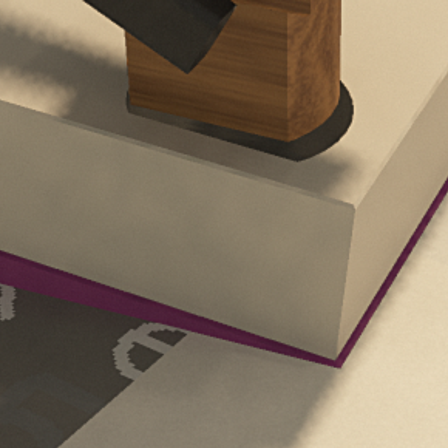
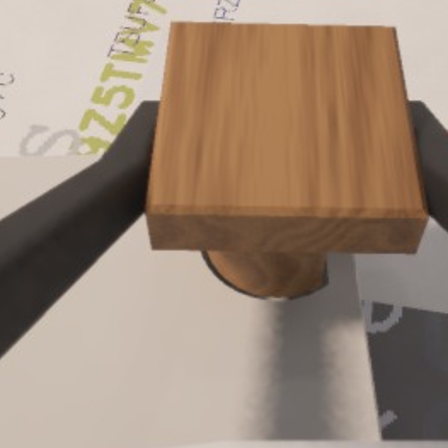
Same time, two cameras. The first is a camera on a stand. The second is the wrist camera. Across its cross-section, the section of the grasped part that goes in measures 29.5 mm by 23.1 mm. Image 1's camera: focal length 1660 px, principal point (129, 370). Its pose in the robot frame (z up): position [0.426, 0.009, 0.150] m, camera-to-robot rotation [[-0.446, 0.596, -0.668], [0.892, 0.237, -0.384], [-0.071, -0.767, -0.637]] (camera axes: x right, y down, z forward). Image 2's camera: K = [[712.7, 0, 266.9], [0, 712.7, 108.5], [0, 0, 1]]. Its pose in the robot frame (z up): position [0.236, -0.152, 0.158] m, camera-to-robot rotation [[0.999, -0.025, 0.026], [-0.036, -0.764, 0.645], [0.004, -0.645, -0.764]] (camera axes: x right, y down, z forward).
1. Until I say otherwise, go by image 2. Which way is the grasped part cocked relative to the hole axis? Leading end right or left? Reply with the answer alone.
left
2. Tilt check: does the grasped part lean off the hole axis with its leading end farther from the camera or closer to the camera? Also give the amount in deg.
5° farther
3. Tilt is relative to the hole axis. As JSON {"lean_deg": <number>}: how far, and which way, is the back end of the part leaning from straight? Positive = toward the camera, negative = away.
{"lean_deg": 5}
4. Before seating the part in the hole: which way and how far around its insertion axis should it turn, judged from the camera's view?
counterclockwise 2°
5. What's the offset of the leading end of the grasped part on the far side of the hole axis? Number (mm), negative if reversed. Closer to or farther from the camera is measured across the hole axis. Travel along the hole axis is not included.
-1
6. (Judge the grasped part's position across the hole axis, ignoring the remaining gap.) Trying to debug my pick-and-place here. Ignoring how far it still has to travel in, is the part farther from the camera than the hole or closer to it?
Closer
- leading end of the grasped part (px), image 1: (234, 92)
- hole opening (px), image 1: (239, 102)
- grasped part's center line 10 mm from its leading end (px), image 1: (232, 29)
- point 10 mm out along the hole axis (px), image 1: (244, 40)
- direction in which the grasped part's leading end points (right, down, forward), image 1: [0.07, 0.75, 0.66]
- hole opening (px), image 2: (276, 231)
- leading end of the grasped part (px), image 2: (276, 230)
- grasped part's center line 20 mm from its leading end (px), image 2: (280, 173)
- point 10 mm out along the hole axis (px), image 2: (276, 201)
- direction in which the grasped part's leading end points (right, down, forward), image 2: [-0.03, 0.66, 0.75]
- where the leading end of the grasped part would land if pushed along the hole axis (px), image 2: (276, 235)
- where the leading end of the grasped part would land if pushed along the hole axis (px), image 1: (233, 100)
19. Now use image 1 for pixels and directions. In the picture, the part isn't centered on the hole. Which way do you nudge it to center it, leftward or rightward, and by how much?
Rightward, 1 mm
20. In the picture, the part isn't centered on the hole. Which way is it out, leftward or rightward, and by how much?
Leftward, 1 mm
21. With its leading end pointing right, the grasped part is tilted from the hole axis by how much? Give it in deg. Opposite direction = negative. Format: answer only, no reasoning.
5
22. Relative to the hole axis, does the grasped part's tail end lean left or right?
left
